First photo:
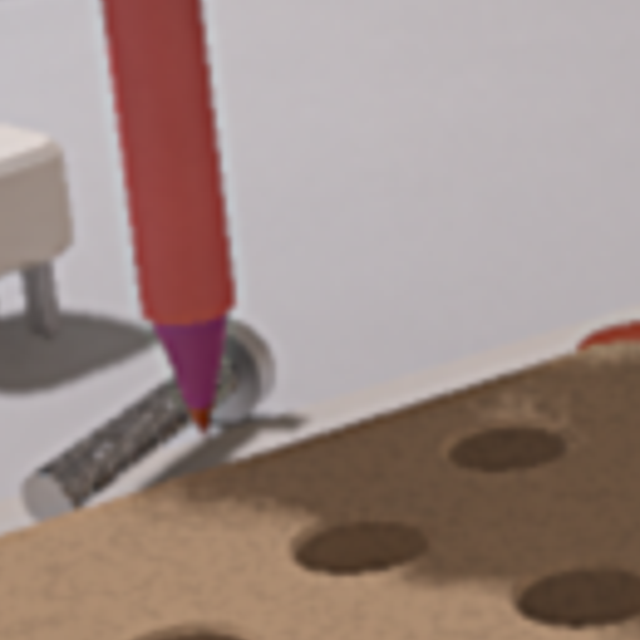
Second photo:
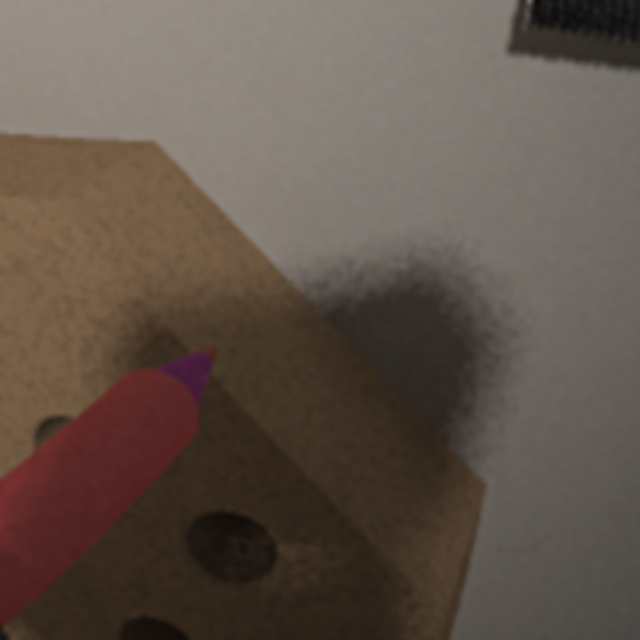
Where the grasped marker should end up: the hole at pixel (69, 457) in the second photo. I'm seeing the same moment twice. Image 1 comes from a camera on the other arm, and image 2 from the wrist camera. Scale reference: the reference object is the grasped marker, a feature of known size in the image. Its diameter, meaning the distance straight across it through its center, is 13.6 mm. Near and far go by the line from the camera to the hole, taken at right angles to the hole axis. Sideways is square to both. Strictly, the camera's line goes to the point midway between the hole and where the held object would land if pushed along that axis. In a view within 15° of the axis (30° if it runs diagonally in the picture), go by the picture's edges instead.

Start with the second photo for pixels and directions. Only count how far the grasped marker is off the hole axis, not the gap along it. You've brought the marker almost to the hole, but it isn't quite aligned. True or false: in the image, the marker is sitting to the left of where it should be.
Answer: False

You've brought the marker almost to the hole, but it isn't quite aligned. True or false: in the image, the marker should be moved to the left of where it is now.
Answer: True

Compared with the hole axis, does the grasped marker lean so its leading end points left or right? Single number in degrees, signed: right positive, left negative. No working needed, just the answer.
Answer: 0

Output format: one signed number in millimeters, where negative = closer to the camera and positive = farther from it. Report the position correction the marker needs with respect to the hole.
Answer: 41.7

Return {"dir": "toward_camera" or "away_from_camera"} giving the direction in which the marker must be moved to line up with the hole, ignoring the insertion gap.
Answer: {"dir": "away_from_camera"}
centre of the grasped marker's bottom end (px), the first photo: (204, 433)
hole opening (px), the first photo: (361, 542)
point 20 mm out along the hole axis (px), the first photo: (346, 400)
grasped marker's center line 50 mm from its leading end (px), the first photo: (163, 98)
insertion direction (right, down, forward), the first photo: [0.05, 0.95, 0.30]
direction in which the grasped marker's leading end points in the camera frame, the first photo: [0.05, 0.95, 0.31]
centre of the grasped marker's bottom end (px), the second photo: (212, 349)
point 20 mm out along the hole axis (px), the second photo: (4, 513)
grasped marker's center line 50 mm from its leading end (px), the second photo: (23, 531)
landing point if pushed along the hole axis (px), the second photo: (220, 341)
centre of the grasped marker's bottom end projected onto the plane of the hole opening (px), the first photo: (206, 451)
